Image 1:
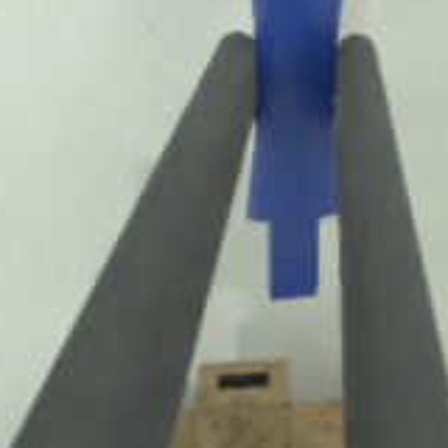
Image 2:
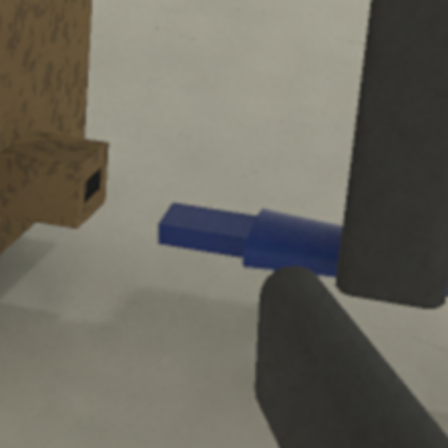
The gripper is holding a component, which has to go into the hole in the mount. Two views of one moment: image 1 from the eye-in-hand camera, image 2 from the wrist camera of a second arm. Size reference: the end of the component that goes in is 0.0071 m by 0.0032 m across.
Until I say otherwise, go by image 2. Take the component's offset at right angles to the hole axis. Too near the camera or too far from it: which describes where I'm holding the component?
Too near the camera.
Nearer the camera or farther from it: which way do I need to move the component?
Farther from it.
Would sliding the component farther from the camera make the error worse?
No
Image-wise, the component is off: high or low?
Low
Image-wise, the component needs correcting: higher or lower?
Higher
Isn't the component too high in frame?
No
